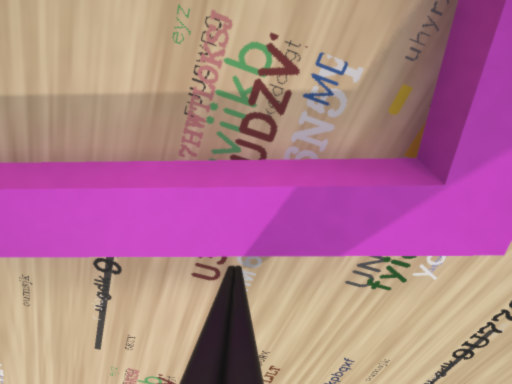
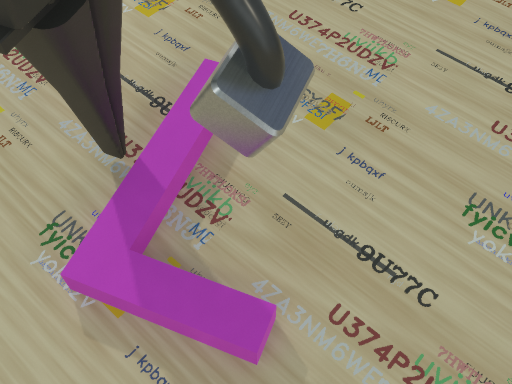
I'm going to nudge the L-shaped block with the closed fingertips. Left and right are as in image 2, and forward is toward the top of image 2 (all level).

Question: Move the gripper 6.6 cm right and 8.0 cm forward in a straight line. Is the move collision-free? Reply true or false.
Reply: false
